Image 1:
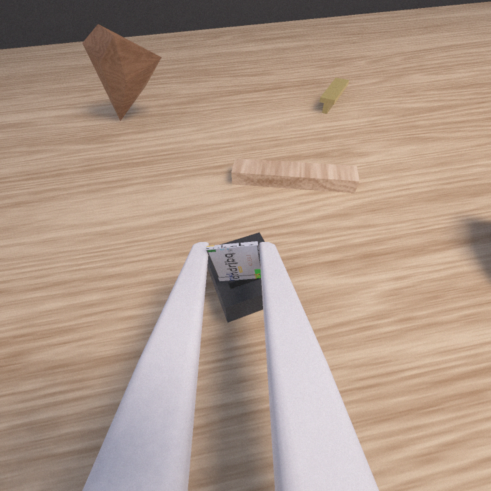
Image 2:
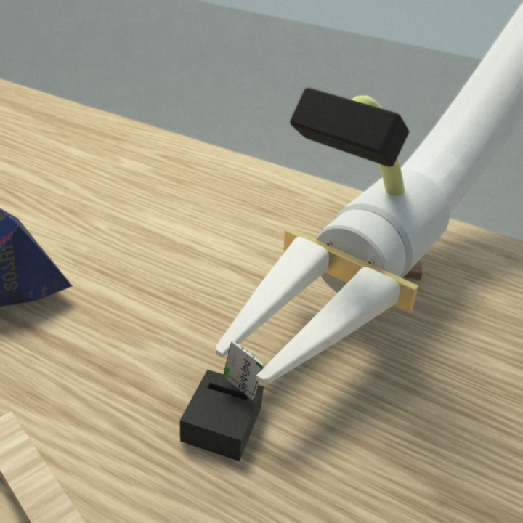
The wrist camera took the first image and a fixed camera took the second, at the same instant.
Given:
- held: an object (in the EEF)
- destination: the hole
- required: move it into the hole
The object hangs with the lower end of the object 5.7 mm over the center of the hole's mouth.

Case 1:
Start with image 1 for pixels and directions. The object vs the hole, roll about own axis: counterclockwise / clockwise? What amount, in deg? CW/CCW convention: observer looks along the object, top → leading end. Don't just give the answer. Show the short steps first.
Across its leading end, its midline runs from [219, 279] to [262, 276]
Matched to the hole, that would run from [220, 286] to [260, 269]
So it's rolled about 20° clockwise
Final answer: 20 degrees clockwise

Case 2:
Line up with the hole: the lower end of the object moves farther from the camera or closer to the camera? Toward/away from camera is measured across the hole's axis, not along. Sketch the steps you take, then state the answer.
Image 1: leading end at [241, 278], hole at [250, 278]
Image 2: leading end at [238, 387], hole at [227, 391]
Let g be the gap along the axis, d the offset away from image 1's camera, and s the offset to the right in image 1
s ≈ -5.4 mm
In image 1 it looks 0.2 mm out along the axis: 0.51 g + 0.86 d + 0.03 s = 0.2
In image 2 it looks 2.8 mm out along the axis: 0.64 g - 0.6 d + 0.48 s = 2.8
Solving: g = 5.7 mm, d = -2.9 mm
Final answer: farther

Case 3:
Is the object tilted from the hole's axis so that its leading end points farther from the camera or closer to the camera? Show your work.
If it were straight, the object would be seen about 31° from end-on
It's seen about 29° from end-on
Its top leans 31 - 29 = 2° closer to the camera, so its leading end points farther from the camera
Final answer: farther

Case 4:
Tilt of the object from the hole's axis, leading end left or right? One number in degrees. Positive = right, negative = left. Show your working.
Leading end at [241, 278]
30 mm back along its center line: [232, 247]
If it were straight, that would be at [239, 244]
The difference has a component of 7.3 px left
At about 2.14 px/mm, that's 7.3 / 2.14 = 3.4 mm
Its top leans asin(3.4 / 30) = 7° that way, so its leading end points right
Final answer: 7

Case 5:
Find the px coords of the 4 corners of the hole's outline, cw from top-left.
[228, 283], [269, 269], [272, 274], [230, 288]

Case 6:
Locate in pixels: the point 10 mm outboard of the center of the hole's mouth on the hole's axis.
[250, 269]

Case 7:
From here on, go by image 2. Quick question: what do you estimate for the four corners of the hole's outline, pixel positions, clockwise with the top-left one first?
[209, 383], [248, 395], [246, 399], [207, 387]

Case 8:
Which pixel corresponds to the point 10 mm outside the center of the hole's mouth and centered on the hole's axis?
[228, 380]

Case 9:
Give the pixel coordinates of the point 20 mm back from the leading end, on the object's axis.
[244, 365]

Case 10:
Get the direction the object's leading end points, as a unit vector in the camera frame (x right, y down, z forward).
[-0.20, 0.77, 0.61]

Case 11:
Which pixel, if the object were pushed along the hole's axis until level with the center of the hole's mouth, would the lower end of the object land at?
[237, 393]

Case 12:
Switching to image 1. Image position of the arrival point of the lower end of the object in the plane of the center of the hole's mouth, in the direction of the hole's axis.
[241, 283]

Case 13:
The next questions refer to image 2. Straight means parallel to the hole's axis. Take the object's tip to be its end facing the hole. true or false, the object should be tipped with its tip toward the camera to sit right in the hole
true

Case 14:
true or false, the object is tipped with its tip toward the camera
false
